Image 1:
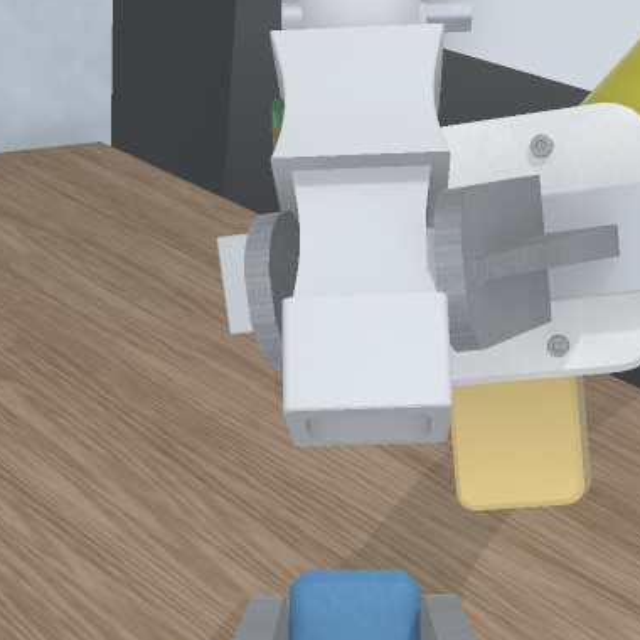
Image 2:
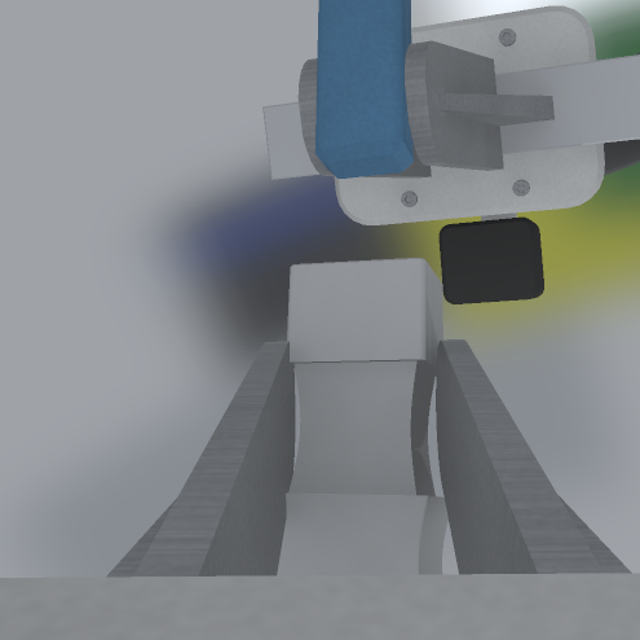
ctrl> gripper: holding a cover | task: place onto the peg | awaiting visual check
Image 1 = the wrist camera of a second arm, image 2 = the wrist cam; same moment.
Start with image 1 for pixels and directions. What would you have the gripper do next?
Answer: Move the cover 0.2 cm left and 0.3 cm toward the camera. Then push it straight on.
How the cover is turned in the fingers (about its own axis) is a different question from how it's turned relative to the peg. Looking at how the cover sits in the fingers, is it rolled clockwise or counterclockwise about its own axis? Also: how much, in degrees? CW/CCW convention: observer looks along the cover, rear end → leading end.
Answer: counterclockwise, 15 degrees
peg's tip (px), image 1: (355, 575)
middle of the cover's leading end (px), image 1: (368, 427)
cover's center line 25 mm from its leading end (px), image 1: (364, 261)
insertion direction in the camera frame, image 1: [0.00, 0.96, -0.27]
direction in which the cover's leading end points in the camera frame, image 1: [0.02, 0.97, -0.25]
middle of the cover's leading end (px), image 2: (368, 274)
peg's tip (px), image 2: (364, 167)
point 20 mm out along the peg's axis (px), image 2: (364, 274)
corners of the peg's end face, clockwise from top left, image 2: (325, 162), (393, 154), (403, 172), (338, 179)
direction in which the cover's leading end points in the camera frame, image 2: [0.02, -0.96, 0.29]
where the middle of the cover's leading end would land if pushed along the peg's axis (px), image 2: (369, 158)
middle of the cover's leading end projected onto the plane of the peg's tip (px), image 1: (369, 580)
